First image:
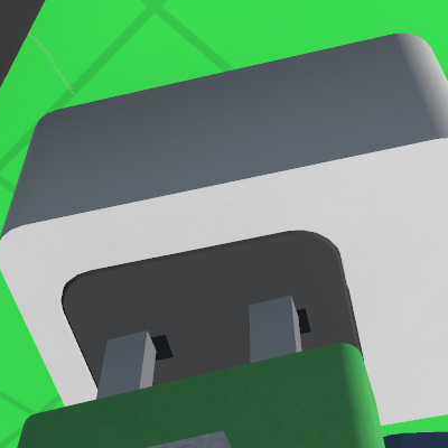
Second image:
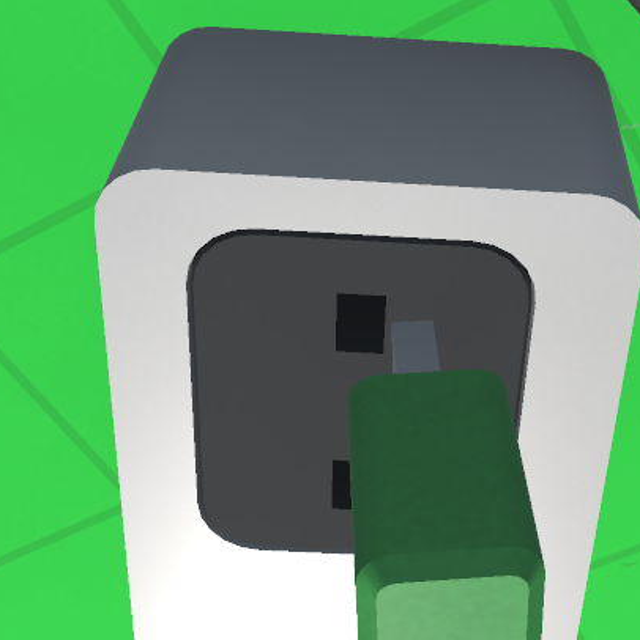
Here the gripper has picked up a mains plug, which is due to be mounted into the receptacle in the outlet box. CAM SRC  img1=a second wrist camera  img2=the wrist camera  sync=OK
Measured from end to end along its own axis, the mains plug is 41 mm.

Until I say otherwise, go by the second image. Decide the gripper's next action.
Swing the mains plug's rear end 5.3° left, pivoting on its leading end. Roll it 3.8° clockwise, as seen from its rear end. Shift the mains plug 6 mm left and 1 mm to the far side. Then guide it straight in.
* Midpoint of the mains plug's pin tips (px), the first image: (202, 326)
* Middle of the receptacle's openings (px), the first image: (215, 337)
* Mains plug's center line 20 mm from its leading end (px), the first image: (197, 420)
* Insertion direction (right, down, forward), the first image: [0.00, -0.54, 0.84]
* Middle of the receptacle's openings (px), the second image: (357, 408)
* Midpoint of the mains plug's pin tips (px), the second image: (413, 430)
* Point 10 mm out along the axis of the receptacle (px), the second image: (351, 472)
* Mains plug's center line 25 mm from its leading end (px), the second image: (434, 617)
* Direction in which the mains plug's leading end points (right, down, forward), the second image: [-0.09, -0.54, 0.84]
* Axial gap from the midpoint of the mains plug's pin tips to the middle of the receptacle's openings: 4 mm
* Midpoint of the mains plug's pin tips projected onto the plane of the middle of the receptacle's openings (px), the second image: (414, 406)
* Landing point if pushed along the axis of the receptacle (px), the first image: (202, 309)
